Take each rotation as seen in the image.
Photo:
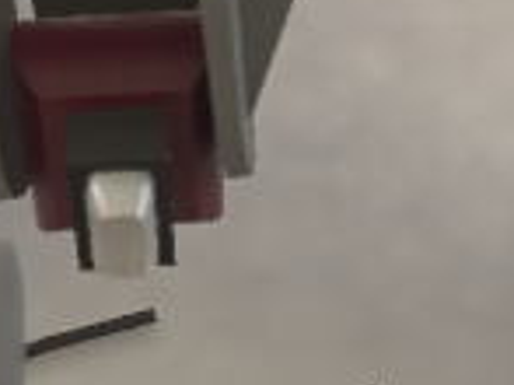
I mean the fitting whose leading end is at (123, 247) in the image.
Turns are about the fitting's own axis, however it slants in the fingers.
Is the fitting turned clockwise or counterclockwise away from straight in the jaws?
clockwise
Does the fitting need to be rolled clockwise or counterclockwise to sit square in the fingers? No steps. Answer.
counterclockwise
